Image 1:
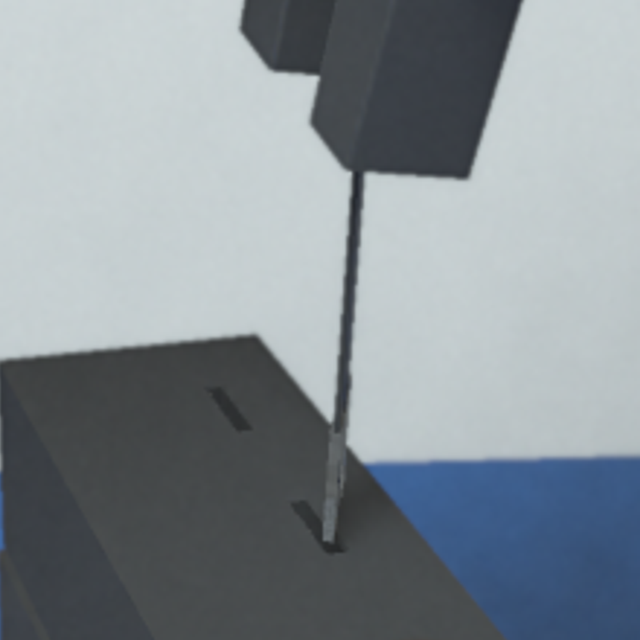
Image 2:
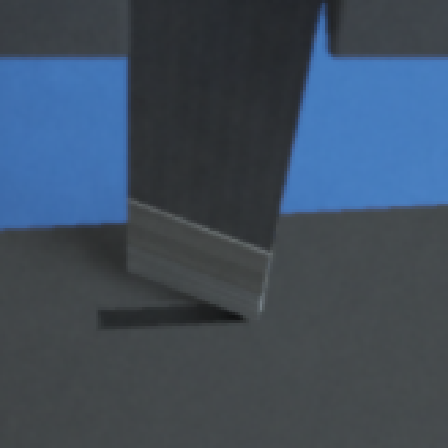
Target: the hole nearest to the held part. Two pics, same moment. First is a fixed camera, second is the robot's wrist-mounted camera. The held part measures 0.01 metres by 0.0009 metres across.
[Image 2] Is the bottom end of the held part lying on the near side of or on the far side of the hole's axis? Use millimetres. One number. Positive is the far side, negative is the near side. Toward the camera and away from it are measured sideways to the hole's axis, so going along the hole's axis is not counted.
+0.4

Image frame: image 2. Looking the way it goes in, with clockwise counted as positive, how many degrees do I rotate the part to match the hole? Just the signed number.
-23.4

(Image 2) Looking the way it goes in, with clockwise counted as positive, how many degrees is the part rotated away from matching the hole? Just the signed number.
+23.4

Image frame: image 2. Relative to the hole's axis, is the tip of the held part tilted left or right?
Left

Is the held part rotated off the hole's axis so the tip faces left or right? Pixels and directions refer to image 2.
Left

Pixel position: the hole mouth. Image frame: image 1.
[316, 524]

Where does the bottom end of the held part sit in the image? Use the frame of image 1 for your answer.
[333, 509]

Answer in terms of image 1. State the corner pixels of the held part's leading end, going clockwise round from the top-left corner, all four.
[333, 477], [344, 478], [333, 542], [322, 540]

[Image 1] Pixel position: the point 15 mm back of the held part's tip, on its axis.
[345, 347]

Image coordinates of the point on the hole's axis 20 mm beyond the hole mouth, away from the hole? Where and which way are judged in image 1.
[322, 297]

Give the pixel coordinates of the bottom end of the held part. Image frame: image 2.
[193, 289]

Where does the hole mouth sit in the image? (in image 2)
[169, 313]

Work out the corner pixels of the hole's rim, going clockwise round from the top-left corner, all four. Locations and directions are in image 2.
[97, 307], [242, 300], [242, 319], [96, 326]

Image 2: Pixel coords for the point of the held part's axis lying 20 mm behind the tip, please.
[208, 138]

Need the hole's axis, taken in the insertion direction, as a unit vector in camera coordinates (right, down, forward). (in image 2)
[0.12, 0.31, 0.94]

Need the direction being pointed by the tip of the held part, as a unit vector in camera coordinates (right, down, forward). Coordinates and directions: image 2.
[0.00, 0.32, 0.95]

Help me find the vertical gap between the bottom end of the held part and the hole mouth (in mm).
2.2 mm

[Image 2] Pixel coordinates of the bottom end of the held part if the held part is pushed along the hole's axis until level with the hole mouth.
[195, 302]

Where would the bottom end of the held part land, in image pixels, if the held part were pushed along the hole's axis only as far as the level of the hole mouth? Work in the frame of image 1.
[332, 533]

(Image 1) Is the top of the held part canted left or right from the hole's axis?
Right

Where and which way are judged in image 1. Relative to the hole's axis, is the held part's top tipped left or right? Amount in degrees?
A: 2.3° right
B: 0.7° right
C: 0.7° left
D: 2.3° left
A
